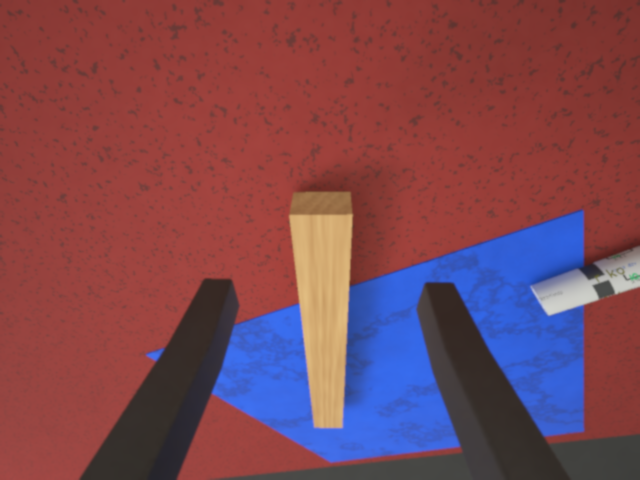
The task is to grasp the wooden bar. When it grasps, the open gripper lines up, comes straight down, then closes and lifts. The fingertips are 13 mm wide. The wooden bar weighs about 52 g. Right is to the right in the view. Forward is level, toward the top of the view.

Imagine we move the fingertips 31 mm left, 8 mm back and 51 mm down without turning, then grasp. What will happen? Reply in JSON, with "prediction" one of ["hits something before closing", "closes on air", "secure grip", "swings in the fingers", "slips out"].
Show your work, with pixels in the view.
Open fingertips: (198, 214) and (319, 215)
Their height above the table: 1 mm
Way in: a finger hits the wooden bar at (339, 225).
Answer: {"prediction": "hits something before closing"}

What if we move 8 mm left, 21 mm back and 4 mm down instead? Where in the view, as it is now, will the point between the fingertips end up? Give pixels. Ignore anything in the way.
(304, 325)

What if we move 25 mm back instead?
(326, 340)

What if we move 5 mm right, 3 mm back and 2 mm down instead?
(342, 297)

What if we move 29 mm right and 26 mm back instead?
(408, 345)

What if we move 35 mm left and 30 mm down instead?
(233, 229)

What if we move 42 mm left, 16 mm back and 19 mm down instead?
(215, 281)

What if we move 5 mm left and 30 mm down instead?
(313, 230)
